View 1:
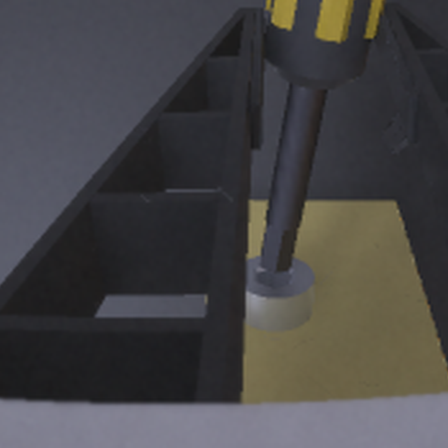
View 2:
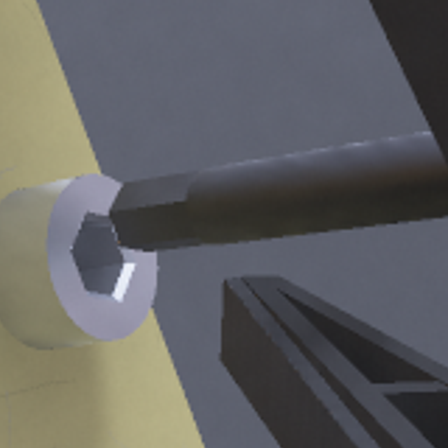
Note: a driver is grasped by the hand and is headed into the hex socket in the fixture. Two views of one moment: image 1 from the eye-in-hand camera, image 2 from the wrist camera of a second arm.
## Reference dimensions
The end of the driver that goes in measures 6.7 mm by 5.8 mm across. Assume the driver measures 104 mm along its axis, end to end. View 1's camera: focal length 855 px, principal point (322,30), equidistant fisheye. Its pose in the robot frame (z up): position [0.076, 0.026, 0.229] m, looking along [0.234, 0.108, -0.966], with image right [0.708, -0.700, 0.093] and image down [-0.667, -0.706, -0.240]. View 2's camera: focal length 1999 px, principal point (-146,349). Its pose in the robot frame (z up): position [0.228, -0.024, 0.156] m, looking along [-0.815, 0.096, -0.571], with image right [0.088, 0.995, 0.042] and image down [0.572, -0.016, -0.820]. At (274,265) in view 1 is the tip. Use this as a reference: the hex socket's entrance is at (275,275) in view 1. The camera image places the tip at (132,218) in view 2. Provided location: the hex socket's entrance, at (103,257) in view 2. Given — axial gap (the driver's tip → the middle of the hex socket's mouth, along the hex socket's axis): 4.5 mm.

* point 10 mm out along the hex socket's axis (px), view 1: (276,232)
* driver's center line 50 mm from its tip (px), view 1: (322,15)
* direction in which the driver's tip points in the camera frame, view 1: [-0.18, 0.94, 0.29]
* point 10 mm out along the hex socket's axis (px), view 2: (190,241)
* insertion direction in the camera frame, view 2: [-0.67, 0.10, 0.73]
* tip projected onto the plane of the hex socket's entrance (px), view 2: (94,225)
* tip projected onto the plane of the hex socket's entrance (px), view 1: (274,284)
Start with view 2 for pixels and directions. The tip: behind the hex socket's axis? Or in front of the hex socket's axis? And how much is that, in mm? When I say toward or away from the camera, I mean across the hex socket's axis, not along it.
in front, 0.5 mm
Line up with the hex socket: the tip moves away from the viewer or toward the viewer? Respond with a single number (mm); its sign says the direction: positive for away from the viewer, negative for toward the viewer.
+0.5
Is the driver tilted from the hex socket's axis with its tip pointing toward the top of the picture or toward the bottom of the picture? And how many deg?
up, 2°
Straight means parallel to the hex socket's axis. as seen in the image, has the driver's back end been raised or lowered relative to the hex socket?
it's been lowered.
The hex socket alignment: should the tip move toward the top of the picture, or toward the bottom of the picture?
down
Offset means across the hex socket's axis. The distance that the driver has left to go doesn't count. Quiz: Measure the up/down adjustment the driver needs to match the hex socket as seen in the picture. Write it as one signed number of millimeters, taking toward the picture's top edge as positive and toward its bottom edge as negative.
-3.0 mm
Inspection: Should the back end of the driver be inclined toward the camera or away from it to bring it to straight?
The back end should be inclined 7° away from the camera.
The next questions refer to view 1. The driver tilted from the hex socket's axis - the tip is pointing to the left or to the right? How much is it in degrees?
left, 7°
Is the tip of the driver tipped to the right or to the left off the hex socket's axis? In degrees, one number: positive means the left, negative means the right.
+7
